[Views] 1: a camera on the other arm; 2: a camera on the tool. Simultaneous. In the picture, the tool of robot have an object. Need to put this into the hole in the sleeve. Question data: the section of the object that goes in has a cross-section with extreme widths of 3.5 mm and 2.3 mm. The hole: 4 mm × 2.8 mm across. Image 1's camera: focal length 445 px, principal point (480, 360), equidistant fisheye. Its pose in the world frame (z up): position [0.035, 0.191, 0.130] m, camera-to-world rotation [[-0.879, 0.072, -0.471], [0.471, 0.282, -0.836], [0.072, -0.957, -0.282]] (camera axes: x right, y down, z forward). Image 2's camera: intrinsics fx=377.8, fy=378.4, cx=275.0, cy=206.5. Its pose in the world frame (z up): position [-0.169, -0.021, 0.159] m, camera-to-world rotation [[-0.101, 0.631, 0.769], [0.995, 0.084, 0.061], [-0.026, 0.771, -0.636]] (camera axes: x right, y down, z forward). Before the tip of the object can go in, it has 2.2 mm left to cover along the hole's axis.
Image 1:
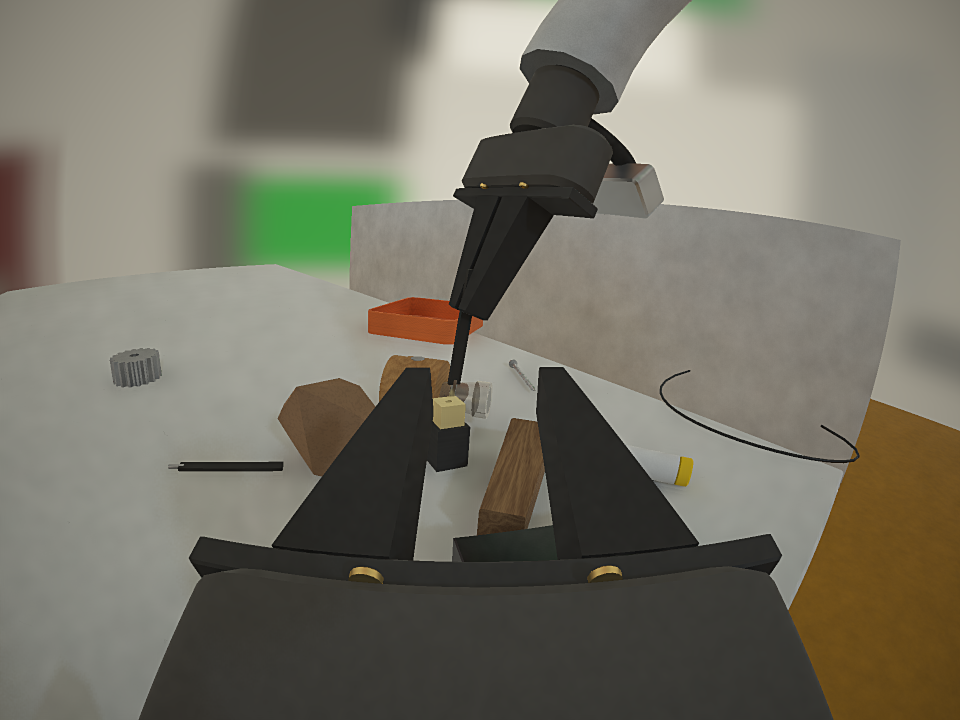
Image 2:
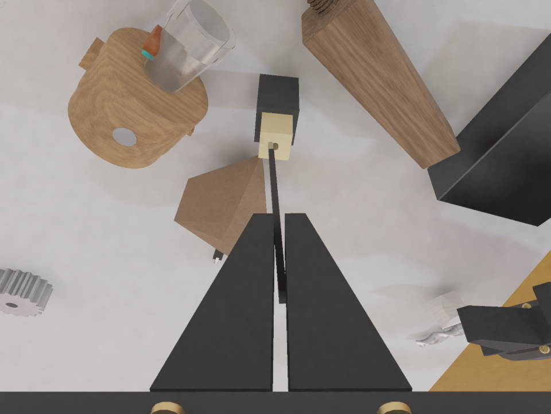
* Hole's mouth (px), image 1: (448, 401)
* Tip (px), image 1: (451, 395)
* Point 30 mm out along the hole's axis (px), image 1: (451, 348)
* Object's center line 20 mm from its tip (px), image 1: (457, 362)
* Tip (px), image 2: (270, 144)
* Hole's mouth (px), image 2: (275, 146)
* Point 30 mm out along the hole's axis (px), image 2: (272, 201)
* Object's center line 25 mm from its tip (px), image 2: (273, 186)
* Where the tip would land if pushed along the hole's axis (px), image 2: (270, 141)
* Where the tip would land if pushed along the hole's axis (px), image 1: (451, 399)
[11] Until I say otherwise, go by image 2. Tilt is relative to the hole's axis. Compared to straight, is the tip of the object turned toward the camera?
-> No
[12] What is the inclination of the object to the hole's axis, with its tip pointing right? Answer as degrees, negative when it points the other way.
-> -5
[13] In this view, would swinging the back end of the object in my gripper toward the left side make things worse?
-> No
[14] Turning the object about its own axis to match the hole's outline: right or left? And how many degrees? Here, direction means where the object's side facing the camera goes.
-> Hard to tell from this view: somewhere between 17° left and 20° right. A closer look or another angle would help.
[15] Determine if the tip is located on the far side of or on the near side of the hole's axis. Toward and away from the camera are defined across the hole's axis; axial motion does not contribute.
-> Near side
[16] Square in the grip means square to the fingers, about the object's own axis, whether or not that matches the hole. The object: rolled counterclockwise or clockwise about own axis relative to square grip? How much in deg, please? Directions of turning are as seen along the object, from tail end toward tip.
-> Unclear from this view: probably between 20° clockwise and 17° counterclockwise. I'd look again from closer, or from another side.
